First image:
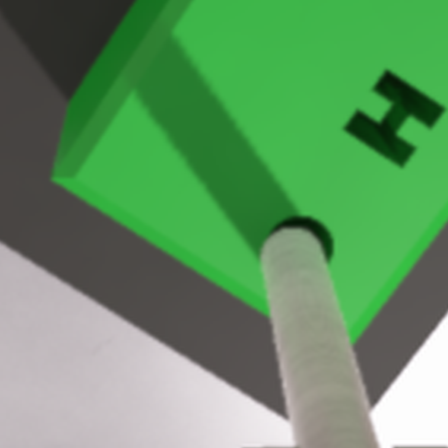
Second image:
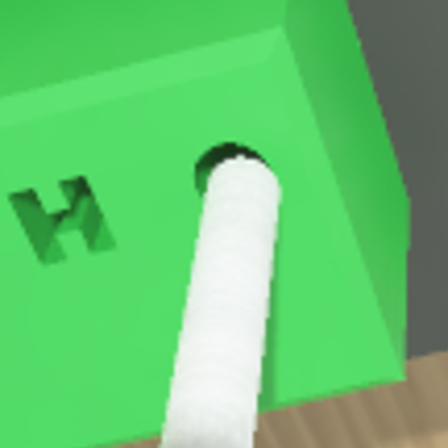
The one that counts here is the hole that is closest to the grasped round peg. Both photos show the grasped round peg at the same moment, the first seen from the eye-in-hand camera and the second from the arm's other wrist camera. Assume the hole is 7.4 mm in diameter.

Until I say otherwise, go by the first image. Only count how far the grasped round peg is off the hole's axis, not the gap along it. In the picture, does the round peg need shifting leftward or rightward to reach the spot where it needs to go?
It needs shifting rightward.

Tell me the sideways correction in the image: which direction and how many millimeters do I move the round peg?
Right, 1 mm

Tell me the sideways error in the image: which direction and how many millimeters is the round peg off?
Left, 1 mm
